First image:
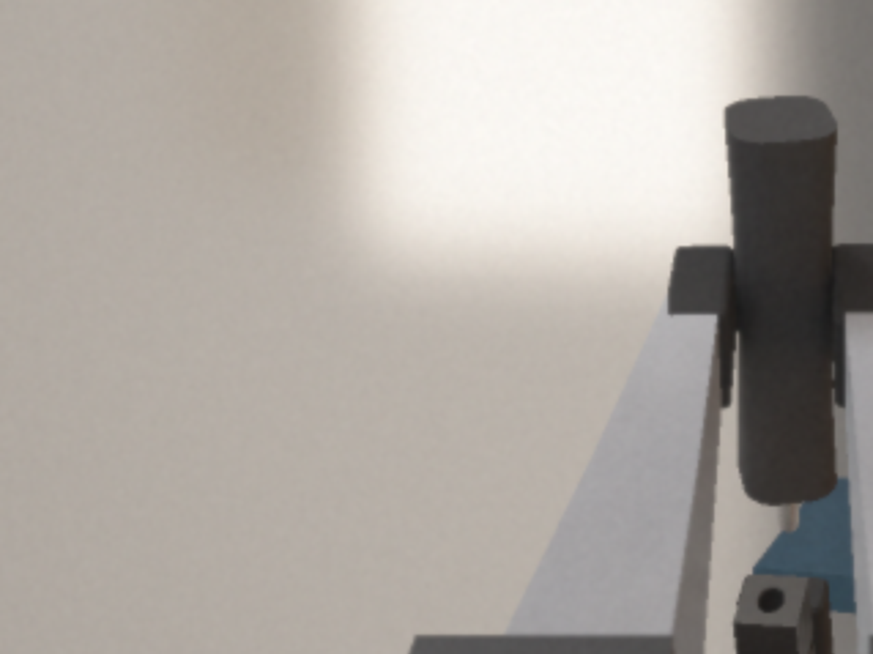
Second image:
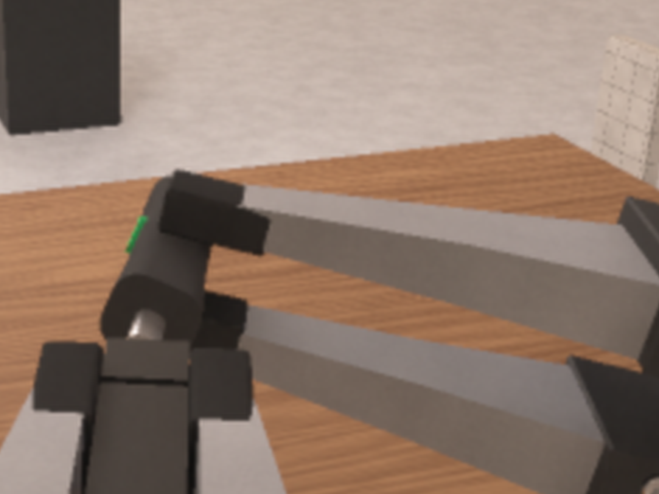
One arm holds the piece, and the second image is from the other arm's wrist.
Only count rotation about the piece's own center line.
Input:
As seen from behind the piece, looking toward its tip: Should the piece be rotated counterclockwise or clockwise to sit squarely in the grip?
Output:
clockwise
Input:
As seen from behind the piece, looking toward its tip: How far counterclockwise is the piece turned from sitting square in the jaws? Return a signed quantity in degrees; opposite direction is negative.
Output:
11
